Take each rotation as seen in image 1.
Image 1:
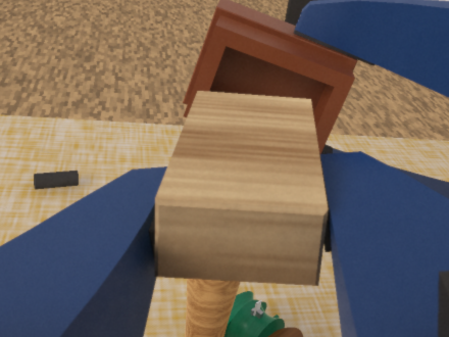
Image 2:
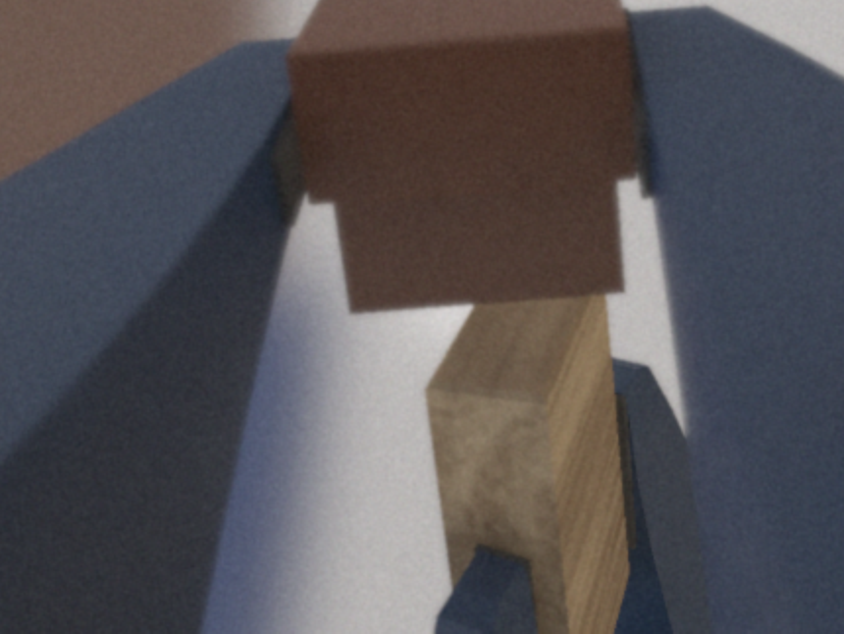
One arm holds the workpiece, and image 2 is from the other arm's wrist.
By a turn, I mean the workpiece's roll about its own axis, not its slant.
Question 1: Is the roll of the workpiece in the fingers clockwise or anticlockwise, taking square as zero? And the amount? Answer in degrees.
clockwise, 9 degrees
